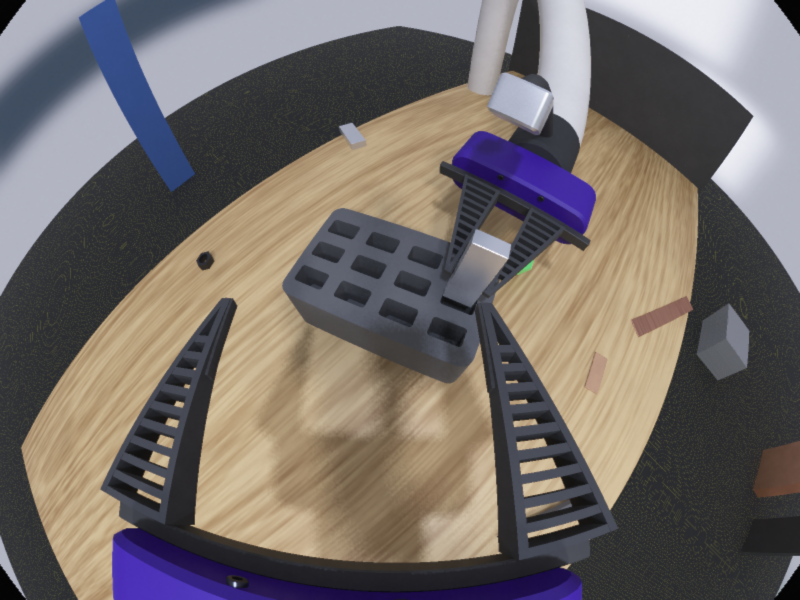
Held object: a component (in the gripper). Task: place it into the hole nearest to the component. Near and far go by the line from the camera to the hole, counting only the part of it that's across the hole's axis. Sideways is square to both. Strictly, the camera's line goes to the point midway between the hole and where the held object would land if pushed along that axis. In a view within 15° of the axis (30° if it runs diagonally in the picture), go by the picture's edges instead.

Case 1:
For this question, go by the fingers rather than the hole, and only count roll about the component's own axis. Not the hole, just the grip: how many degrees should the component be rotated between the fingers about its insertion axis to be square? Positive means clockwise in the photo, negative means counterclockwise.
12°
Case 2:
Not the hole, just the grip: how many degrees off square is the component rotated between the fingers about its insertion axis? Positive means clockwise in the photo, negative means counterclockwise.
-12°
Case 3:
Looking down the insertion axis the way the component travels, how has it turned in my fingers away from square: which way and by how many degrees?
Counterclockwise, 12 degrees
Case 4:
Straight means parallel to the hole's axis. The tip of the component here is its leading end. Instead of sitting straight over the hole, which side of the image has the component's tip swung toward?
Left
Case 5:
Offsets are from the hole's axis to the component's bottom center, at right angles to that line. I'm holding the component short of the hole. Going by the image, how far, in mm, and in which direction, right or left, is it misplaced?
2 mm, left
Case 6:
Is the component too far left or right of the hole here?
left
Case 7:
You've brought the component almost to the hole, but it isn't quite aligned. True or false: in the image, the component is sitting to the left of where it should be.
True
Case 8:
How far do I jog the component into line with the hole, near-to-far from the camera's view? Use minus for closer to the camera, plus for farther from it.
-2 mm
